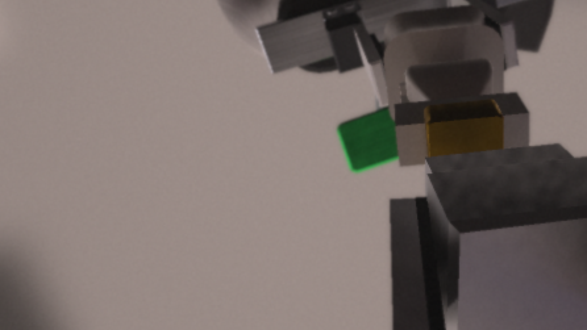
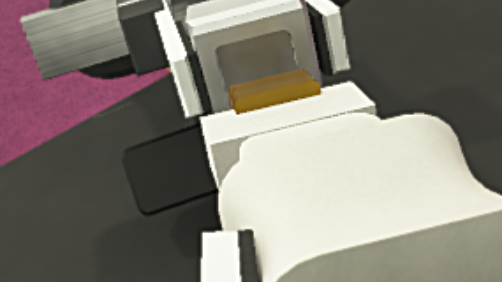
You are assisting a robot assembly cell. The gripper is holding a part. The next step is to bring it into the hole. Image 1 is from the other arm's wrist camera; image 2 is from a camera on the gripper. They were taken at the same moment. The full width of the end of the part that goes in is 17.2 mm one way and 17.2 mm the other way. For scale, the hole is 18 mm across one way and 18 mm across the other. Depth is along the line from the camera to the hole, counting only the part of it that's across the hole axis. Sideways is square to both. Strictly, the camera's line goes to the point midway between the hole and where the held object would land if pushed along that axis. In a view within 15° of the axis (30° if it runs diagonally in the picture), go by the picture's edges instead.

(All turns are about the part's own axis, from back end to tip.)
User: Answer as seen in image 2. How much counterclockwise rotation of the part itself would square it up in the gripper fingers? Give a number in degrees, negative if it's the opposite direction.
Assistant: -8

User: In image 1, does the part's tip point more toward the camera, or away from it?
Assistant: toward

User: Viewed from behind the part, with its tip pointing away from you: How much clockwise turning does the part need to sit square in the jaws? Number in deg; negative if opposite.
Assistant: 8

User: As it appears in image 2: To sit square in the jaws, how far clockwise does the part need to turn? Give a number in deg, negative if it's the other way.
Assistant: 8

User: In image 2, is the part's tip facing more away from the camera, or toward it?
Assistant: away

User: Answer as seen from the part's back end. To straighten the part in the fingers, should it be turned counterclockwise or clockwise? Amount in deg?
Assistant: clockwise, 8°
